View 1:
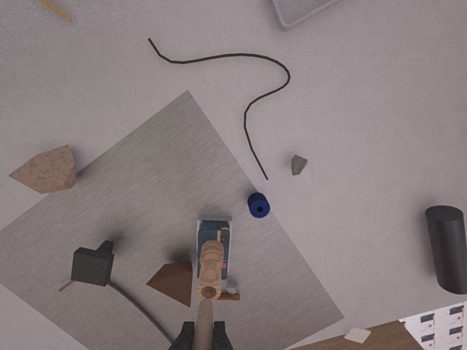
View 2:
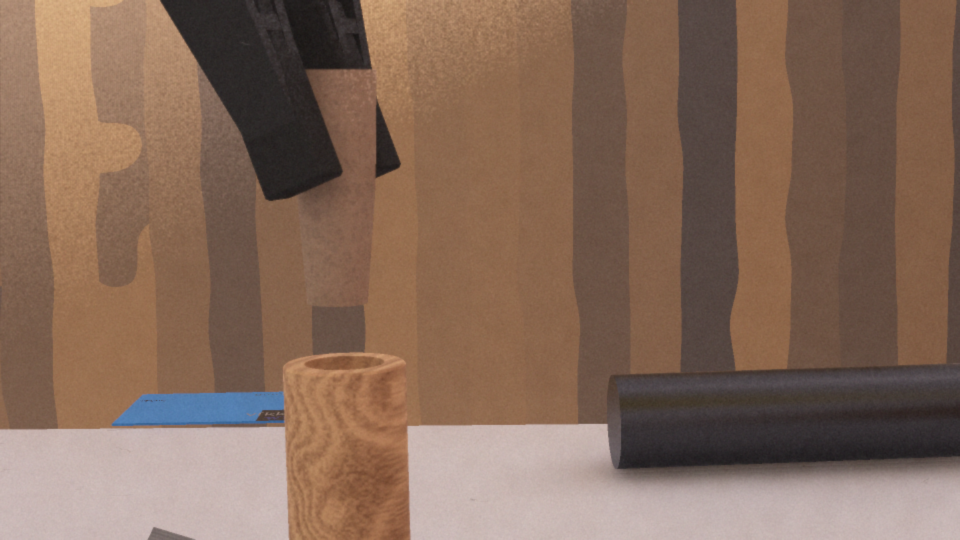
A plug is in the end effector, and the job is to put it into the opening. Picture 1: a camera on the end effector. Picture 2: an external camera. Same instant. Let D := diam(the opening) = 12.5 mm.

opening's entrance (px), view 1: (208, 292)
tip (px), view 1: (206, 303)
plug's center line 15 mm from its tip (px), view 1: (204, 324)
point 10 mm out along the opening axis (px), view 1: (207, 304)
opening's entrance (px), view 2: (344, 362)
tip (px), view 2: (337, 302)
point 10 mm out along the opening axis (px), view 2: (342, 299)
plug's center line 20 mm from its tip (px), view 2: (335, 172)
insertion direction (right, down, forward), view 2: [0.02, 0.99, 0.12]
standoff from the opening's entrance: 9.6 mm
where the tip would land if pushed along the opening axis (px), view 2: (339, 363)
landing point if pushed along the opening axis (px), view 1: (207, 292)
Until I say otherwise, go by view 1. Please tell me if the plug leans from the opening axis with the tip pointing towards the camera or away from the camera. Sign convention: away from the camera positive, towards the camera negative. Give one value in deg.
-1
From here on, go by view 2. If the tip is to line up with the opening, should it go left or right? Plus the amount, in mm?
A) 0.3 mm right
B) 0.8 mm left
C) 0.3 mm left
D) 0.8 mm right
D
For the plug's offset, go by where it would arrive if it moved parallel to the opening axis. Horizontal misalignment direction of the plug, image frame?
left
